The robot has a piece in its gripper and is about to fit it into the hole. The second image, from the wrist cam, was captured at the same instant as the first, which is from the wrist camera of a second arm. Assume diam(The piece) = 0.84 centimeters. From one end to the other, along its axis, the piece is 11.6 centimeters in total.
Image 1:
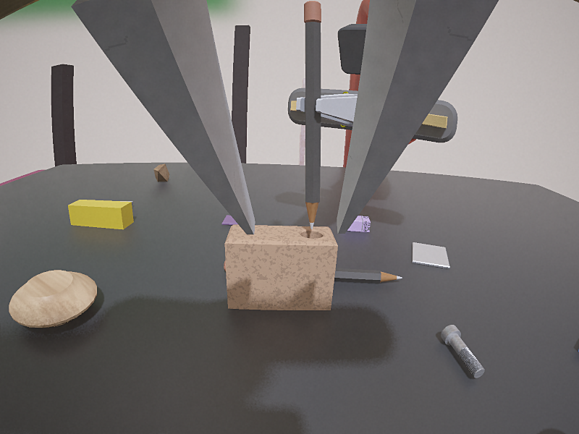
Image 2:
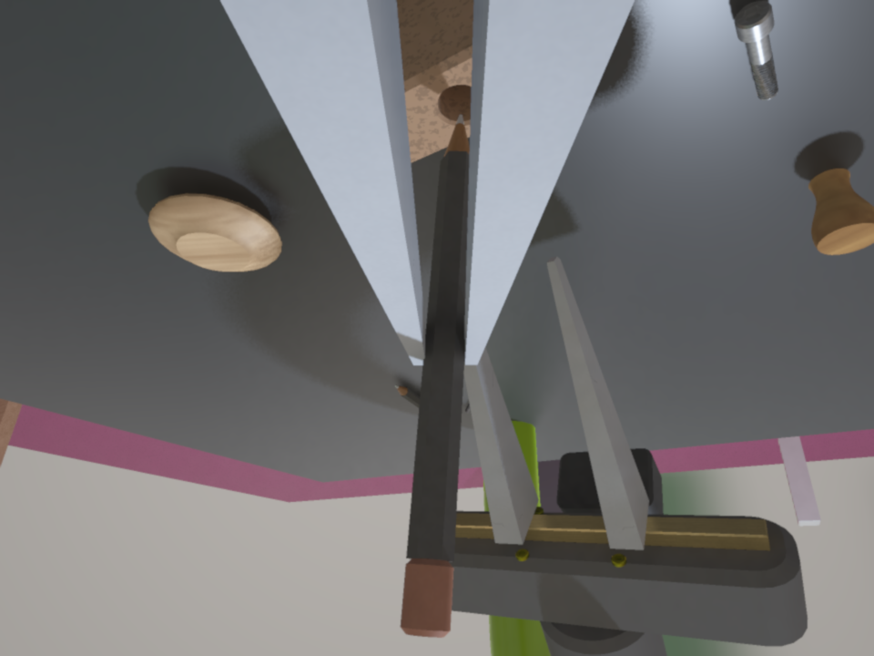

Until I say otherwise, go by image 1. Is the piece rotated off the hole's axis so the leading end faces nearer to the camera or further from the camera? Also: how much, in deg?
1 degree nearer
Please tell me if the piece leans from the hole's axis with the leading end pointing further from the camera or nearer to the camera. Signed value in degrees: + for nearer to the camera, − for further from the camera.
1
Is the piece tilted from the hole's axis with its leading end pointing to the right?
yes
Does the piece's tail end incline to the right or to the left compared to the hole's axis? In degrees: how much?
3 degrees left
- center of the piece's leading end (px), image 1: (311, 228)
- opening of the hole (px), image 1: (311, 233)
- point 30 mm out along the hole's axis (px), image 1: (315, 177)
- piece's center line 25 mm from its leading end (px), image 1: (312, 181)
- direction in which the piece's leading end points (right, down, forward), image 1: [0.00, 0.96, 0.30]
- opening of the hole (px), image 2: (460, 106)
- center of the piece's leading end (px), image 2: (460, 115)
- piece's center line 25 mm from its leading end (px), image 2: (455, 194)
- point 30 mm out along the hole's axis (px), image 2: (460, 201)
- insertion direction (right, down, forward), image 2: [0.02, -0.91, 0.42]
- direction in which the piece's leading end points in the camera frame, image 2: [0.07, -0.90, 0.42]
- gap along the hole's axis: 3 mm
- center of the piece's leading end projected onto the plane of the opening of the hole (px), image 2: (460, 107)
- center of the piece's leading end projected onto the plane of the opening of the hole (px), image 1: (311, 233)
